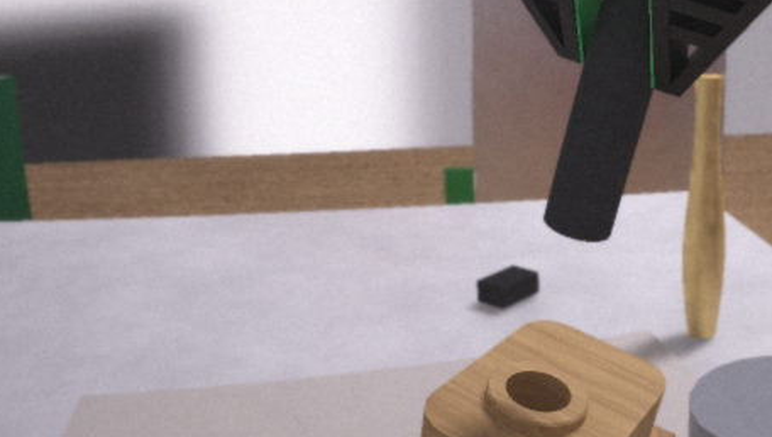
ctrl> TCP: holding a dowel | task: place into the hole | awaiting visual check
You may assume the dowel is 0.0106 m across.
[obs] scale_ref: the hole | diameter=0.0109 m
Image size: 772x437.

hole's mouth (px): x=538, y=390
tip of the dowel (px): x=577, y=225
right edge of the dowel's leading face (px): x=610, y=234
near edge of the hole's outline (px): x=534, y=410
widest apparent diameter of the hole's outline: 67 px
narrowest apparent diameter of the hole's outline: 39 px
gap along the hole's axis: 28.1 mm
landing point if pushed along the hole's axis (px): x=542, y=374
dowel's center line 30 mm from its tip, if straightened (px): x=625, y=34
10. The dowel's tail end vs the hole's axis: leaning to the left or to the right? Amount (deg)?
right, 1°
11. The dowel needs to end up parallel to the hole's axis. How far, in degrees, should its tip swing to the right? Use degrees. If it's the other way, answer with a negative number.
1
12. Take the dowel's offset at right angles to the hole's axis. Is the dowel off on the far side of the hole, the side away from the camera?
Yes
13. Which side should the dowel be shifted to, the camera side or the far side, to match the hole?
The camera side, 4.9 mm.
